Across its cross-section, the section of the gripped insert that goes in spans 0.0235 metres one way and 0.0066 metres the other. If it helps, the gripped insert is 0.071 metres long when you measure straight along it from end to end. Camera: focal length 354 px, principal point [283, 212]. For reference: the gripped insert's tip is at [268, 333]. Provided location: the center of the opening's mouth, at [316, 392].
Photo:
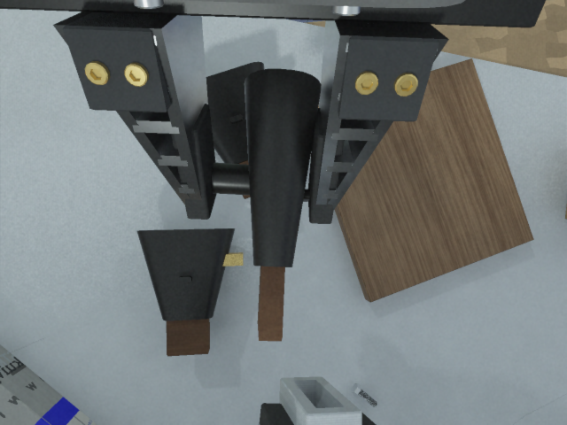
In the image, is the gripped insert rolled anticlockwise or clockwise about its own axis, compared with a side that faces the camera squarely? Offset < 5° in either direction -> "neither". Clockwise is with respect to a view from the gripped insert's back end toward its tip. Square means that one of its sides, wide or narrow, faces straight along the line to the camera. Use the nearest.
neither
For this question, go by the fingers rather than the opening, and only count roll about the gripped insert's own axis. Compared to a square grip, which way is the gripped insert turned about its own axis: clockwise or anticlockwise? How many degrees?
Anticlockwise, 5°
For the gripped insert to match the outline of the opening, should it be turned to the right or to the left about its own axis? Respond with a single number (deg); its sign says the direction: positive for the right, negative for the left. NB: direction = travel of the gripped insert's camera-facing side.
+8
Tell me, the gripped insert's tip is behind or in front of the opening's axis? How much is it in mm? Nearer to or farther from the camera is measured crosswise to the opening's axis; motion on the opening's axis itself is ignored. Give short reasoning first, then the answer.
Tip at [268, 333], opening at [316, 392]
Gap along the axis ≈ 17.8 mm
Pushed straight in, it lands at [265, 395]
Its miss has a component of 5.3 px toward the viewer
Scale that way ≈ 1.11 px/mm
Offset = 5.3 / 1.11 = 4.8 mm
Answer: In front, 4.8 mm
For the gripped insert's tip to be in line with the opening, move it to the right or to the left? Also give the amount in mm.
Right, 15.3 mm
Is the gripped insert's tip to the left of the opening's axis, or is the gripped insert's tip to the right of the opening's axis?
Left
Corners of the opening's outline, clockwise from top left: [292, 380], [316, 379], [344, 406], [316, 408]
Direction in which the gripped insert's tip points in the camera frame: [-0.04, 0.99, -0.14]
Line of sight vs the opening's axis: 73°
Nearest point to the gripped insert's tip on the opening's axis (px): [317, 332]
